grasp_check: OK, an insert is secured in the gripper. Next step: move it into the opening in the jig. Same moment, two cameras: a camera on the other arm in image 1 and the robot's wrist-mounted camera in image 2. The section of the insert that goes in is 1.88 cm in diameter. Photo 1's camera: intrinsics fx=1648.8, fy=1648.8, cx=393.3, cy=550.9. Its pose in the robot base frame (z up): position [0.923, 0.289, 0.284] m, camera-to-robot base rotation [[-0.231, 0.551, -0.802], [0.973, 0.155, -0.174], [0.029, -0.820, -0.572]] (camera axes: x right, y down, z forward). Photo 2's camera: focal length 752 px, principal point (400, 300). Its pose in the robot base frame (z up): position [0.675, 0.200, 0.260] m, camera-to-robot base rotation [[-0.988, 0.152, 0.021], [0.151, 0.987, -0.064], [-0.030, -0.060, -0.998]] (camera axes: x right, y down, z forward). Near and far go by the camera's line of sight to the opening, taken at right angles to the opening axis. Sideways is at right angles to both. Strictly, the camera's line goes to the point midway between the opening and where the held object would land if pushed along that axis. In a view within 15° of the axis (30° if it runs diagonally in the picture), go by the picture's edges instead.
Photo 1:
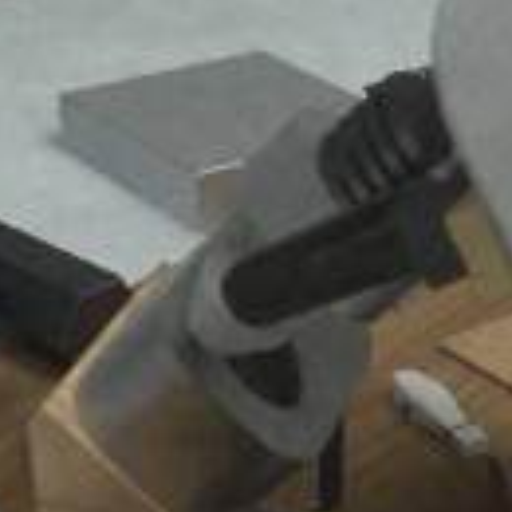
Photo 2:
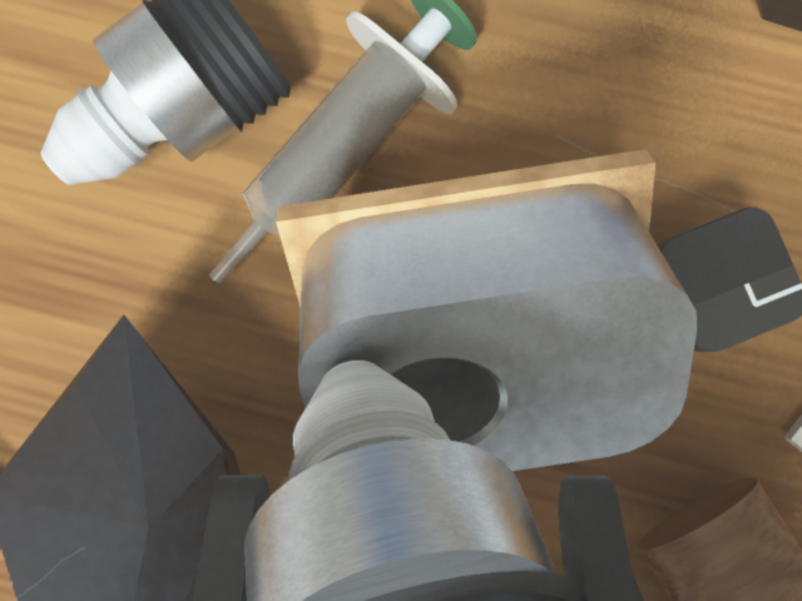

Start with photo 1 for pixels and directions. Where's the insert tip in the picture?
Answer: (208, 334)
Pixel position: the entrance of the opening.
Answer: (263, 358)
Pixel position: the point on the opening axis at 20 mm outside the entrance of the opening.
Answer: (338, 293)
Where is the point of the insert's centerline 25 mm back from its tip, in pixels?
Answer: (311, 242)
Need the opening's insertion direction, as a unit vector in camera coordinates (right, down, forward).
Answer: [-0.68, 0.50, 0.54]
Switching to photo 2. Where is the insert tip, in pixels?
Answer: (352, 384)
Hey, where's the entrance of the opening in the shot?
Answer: (437, 409)
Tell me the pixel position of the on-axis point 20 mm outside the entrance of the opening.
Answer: (454, 519)
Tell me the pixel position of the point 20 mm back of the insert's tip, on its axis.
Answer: (379, 499)
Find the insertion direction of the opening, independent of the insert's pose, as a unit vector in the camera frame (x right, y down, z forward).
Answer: [-0.08, -0.63, 0.78]
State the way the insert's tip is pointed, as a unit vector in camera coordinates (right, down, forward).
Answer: [-0.21, -0.62, 0.76]
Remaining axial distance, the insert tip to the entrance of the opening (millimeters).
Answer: 2.8 mm
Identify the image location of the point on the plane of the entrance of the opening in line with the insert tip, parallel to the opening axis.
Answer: (352, 370)
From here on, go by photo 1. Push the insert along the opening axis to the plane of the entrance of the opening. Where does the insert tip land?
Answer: (198, 344)
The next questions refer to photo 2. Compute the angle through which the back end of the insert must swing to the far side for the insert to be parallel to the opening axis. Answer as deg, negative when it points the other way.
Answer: -1
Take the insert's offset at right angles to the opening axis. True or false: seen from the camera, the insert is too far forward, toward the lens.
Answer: True
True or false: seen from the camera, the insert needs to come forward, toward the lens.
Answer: False
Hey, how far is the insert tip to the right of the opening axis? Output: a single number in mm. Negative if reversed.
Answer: -12.1
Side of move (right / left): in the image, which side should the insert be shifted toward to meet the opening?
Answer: Right
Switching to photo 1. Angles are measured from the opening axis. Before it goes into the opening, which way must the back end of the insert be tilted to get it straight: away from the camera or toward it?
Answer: The back end must be tilted 8° toward the camera.
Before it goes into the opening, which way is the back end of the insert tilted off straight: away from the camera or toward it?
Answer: The back end is tilted 8° away from the camera.
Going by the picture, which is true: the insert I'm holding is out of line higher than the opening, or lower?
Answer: higher
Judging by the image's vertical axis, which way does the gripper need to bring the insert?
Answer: Down
